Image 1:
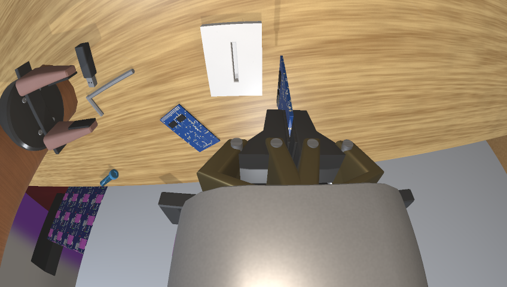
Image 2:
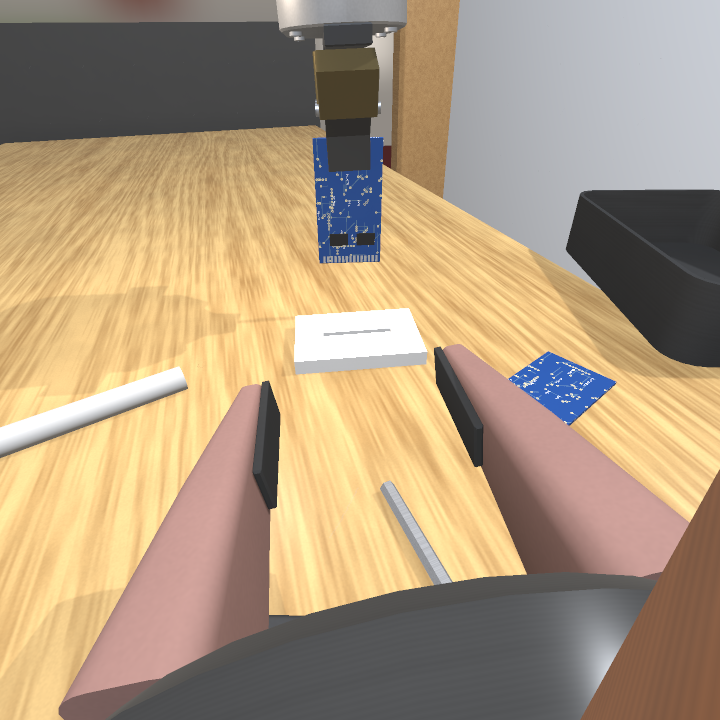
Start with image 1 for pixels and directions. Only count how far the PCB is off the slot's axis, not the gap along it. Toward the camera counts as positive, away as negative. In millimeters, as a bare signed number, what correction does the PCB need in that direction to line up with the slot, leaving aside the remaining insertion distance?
-1.9
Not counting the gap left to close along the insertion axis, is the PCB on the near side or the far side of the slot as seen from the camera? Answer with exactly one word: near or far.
near
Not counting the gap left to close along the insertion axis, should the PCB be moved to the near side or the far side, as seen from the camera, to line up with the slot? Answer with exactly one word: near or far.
far
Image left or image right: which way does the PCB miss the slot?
Image right
